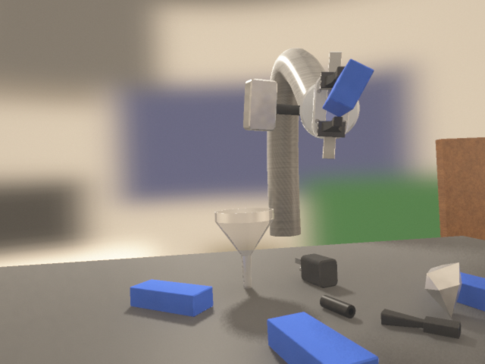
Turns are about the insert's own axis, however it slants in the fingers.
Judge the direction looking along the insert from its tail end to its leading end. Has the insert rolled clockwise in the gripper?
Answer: No
